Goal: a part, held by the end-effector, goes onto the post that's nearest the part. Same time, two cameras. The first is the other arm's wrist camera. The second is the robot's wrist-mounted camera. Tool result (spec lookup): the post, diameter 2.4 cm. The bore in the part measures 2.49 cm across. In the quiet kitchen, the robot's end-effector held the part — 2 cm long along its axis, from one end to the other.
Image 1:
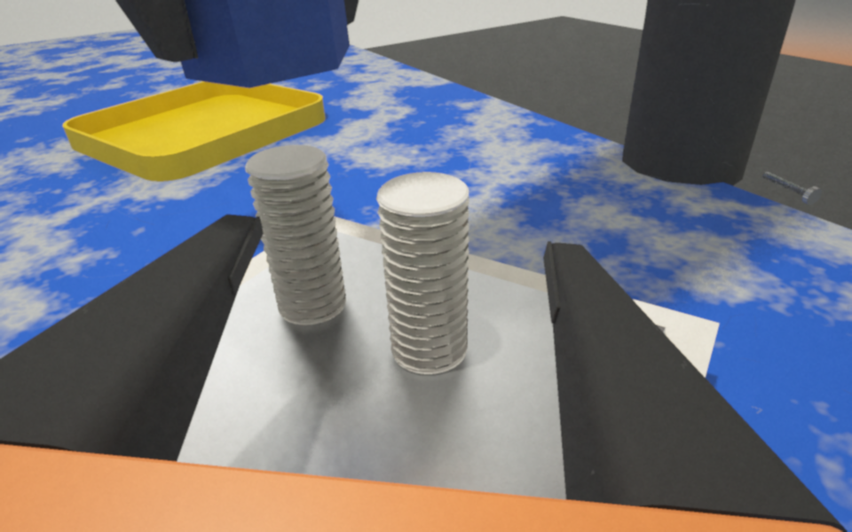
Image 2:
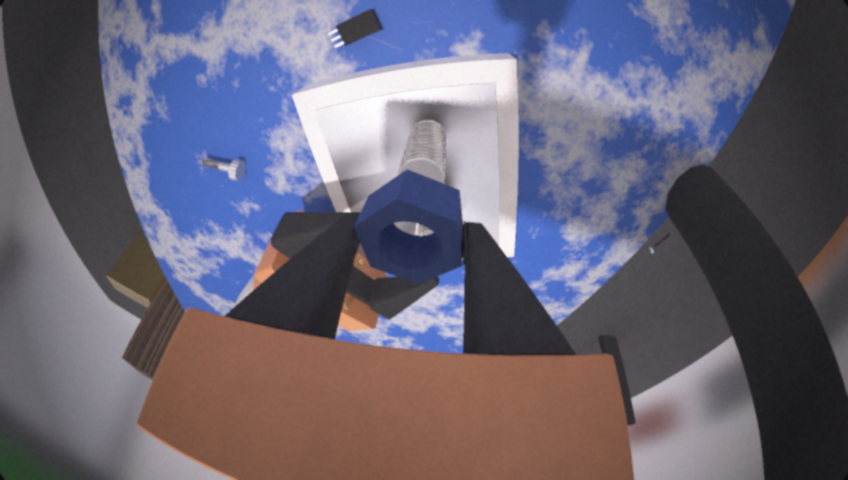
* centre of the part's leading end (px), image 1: [272, 62]
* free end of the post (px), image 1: [286, 158]
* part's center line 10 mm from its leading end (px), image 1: [263, 21]
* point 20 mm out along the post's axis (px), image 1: [273, 88]
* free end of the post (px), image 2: [420, 178]
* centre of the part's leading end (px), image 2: [417, 213]
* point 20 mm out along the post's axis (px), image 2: [417, 202]
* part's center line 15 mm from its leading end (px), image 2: [411, 237]
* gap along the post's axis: 26.8 mm
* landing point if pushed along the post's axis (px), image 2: [422, 180]
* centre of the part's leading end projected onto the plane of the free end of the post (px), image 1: [289, 158]
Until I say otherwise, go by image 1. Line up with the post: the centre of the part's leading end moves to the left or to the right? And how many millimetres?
1.0 mm left
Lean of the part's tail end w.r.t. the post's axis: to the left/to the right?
left
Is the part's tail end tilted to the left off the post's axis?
yes
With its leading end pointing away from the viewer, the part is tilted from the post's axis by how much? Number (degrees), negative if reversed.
1
